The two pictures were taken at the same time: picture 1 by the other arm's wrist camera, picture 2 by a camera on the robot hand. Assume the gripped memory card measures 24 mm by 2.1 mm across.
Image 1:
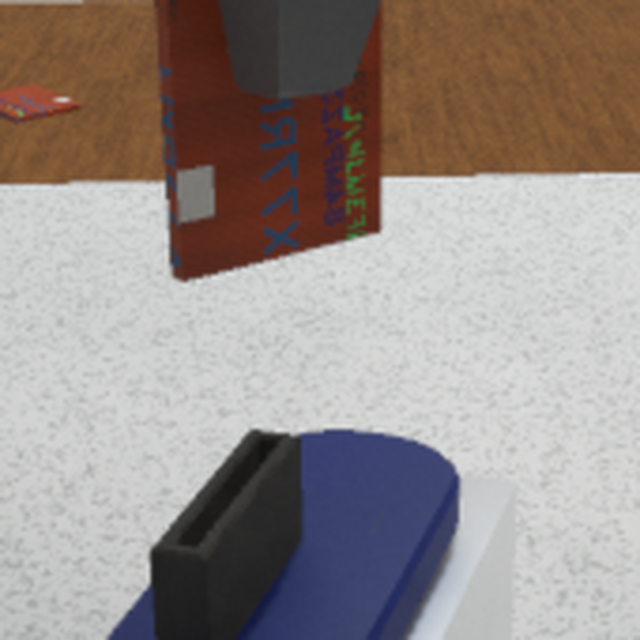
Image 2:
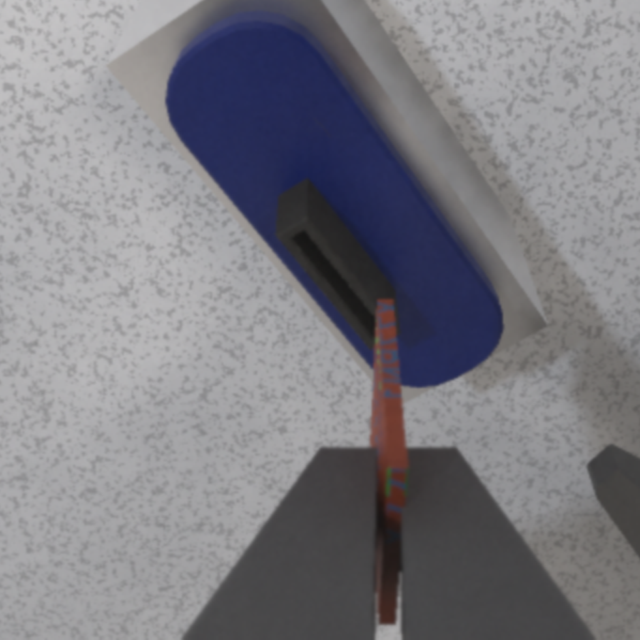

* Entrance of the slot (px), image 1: [229, 487]
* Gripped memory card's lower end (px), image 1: [280, 254]
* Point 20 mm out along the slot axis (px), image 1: [220, 316]
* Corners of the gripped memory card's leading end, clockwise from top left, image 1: [171, 277], [370, 227], [382, 233], [182, 283]
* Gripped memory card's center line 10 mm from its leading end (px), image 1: [277, 157]
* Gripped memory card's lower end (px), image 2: [380, 370]
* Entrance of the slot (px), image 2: [340, 287]
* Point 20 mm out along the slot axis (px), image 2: [342, 362]
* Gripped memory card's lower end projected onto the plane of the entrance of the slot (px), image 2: [371, 265]
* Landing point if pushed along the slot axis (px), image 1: [288, 493]

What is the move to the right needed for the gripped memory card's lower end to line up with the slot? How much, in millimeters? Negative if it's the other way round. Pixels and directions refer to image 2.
-5.4

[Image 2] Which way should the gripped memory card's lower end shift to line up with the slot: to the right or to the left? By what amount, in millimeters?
Left, 5.4 mm

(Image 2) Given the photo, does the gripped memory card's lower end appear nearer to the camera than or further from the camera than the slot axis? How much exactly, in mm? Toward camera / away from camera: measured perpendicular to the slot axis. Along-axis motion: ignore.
Nearer, 3.8 mm

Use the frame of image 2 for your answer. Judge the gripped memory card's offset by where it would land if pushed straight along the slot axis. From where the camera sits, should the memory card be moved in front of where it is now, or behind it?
behind

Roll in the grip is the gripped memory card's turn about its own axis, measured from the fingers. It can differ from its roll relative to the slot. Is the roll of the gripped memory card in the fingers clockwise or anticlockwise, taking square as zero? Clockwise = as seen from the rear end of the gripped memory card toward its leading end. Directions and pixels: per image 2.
Clockwise

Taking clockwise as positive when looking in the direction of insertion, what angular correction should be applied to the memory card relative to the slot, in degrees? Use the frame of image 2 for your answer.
-35°

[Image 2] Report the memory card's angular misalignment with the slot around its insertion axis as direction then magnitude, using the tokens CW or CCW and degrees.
CW 35
